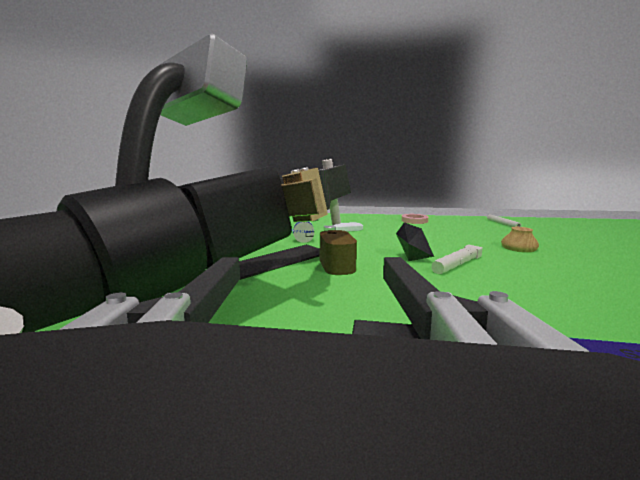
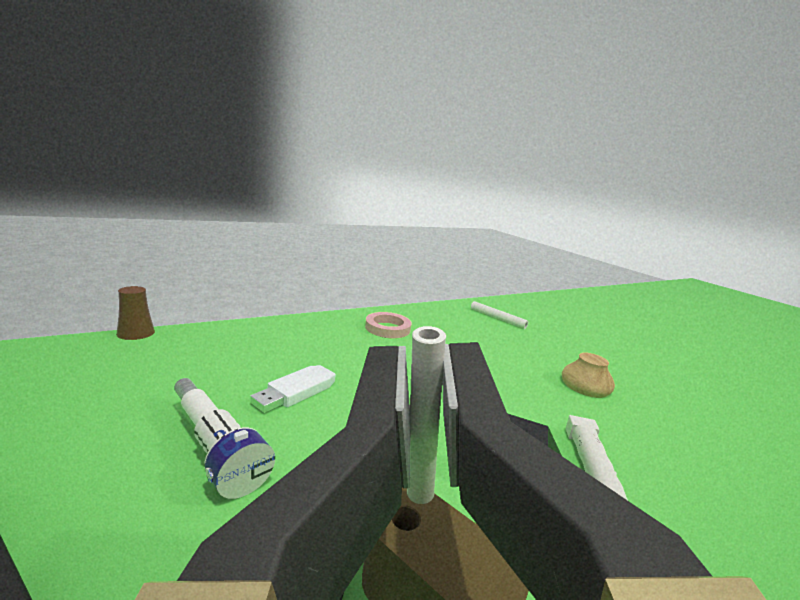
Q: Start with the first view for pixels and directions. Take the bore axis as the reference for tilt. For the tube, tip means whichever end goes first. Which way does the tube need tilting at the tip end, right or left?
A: Left

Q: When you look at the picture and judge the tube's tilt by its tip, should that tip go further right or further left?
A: The tip should go further left.

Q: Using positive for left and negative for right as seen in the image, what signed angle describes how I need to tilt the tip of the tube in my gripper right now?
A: 9°

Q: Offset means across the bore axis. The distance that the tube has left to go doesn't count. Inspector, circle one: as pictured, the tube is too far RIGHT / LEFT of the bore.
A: Right

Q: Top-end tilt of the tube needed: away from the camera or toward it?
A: The top end needs tilting 2° away from the camera.

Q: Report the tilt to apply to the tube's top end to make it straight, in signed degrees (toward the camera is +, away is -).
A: -2°

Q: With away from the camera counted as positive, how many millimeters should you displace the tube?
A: 0.7 mm
